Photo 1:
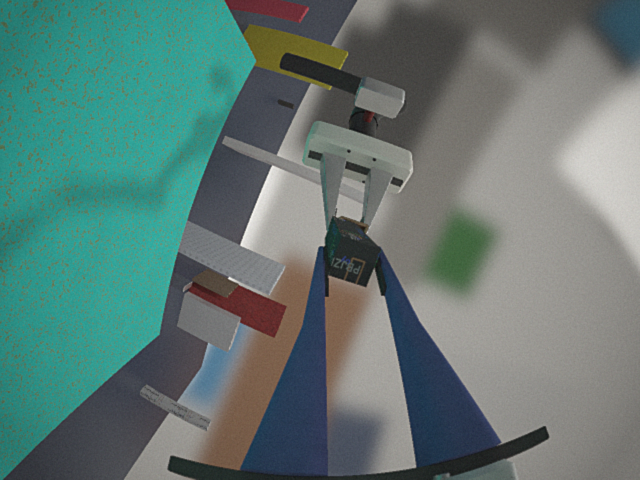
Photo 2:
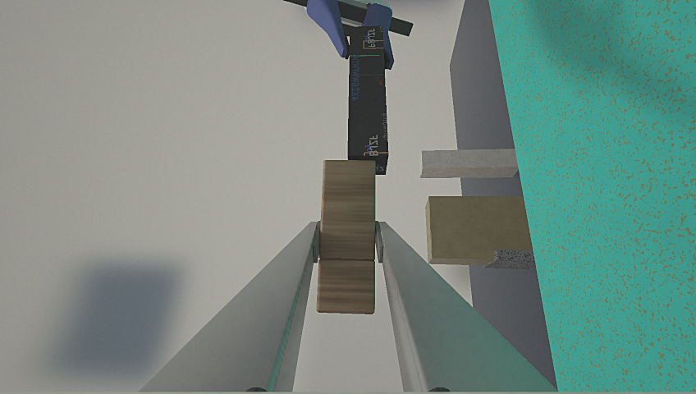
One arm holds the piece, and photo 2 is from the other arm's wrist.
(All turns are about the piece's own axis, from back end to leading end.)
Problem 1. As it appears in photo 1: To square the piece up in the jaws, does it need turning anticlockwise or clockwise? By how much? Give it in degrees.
anticlockwise, 19°
